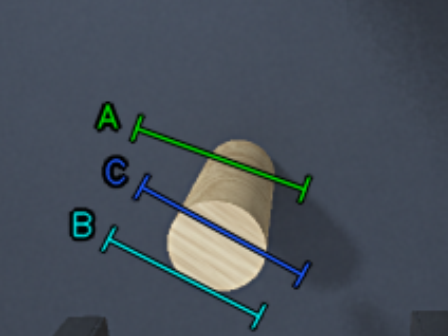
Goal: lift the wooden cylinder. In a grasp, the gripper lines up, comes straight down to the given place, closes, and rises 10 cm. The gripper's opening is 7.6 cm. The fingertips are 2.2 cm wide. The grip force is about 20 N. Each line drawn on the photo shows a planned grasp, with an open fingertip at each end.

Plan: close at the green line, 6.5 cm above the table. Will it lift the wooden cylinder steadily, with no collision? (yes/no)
no
